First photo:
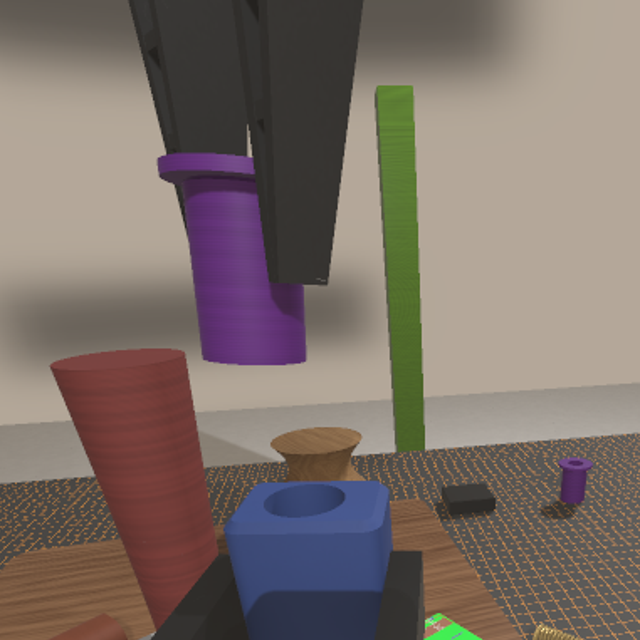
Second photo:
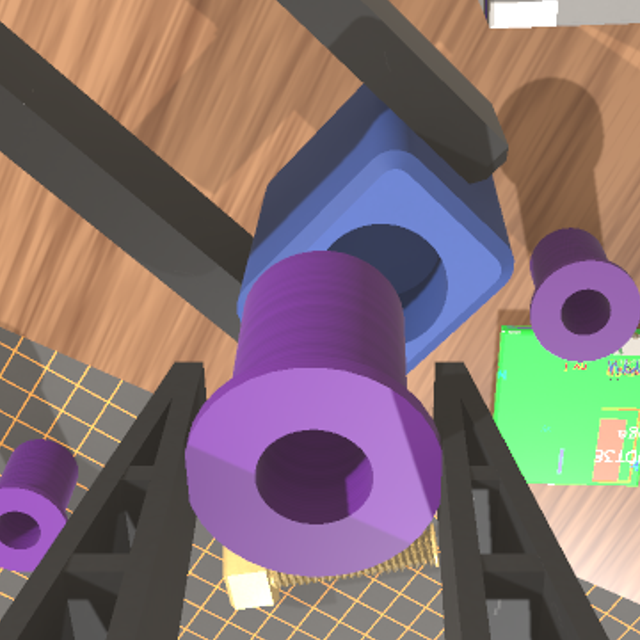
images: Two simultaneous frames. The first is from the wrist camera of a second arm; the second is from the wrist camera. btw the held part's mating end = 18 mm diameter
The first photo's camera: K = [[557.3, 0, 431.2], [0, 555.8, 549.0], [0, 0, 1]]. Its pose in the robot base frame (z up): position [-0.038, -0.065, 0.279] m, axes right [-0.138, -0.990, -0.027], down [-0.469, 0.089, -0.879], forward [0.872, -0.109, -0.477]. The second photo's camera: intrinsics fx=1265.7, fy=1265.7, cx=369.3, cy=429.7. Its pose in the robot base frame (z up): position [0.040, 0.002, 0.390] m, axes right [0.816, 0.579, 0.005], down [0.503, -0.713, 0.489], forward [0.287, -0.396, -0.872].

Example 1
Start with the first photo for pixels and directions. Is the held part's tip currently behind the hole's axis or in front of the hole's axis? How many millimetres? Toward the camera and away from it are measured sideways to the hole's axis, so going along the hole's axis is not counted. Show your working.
The first photo: tip at (255, 359), hole at (304, 499)
The second photo: tip at (323, 323), hole at (381, 287)
Let g be the gap along the axis, d the offset away from the first photo's camera, and s the offset to the right in the first photo
s ≈ -5.1 mm
In the first photo it looks 26.2 mm out along the axis: 0.92 g + 0.39 d + 0.01 s = 26.2
In the second photo it looks -6.4 mm across the axis (right is positive): 0.88 d - 0.47 s = -6.4
Solving: g = 32.8 mm, d = -10.0 mm
=> in front, 10.0 mm
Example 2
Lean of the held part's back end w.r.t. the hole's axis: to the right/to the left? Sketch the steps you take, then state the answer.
Tip at (255, 359)
20 mm back along its center line: (245, 232)
If it were straight, that would be at (233, 231)
The difference has a component of 11.8 px to the right
At about 6.33 px/mm, that's 11.8 / 6.33 = 1.9 mm
Its back end leans asin(1.9 / 20) = 5° that way, so its tip points to the left
=> right
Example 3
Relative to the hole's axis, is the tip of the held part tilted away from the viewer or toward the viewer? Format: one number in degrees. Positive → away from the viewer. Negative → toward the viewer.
-3
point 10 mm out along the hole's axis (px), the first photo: (298, 457)
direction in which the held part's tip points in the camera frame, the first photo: [-0.05, 0.91, 0.42]
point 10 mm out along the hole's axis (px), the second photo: (381, 316)
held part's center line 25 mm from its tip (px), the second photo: (315, 455)
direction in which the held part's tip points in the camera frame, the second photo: [0.00, -0.57, 0.82]
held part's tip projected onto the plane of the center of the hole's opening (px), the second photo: (332, 223)
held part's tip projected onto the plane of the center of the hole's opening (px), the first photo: (284, 521)
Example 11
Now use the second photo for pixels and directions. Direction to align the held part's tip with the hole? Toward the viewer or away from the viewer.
away
